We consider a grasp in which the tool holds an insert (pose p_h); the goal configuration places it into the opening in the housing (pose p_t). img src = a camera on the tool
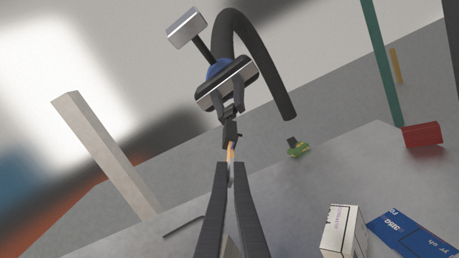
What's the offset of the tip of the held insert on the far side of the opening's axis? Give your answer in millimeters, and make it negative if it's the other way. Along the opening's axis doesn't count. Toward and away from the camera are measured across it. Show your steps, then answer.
Tip at [229, 119], opening at [230, 117]
Gap along the axis ≈ 18.5 mm
Pushed straight in, it lands at [230, 112]
Its miss has a component of 5.5 px nearer to the camera
Scale that way ≈ 0.87 px/mm
Offset = 5.5 / 0.87 = 6.3 mm
=> -6.3

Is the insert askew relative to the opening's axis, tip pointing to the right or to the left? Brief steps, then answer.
Tip at [229, 119]
50 mm back along its center line: [230, 150]
If it were straight, that would be at [227, 148]
The difference has a component of 2.7 px to the right
At about 1.31 px/mm, that's 2.7 / 1.31 = 2.1 mm
Its tail end leans asin(2.1 / 50) = 2° that way, so its tip points to the left
=> Left

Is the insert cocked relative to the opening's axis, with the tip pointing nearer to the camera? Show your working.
If it were straight, the insert would be seen about 26° from end-on
It's seen about 28° from end-on
Its tail end leans 28 - 26 = 2° further from the camera, so its tip points nearer to the camera
=> Yes
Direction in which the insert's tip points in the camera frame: [-0.01, -0.51, 0.86]
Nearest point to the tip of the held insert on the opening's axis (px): [229, 125]
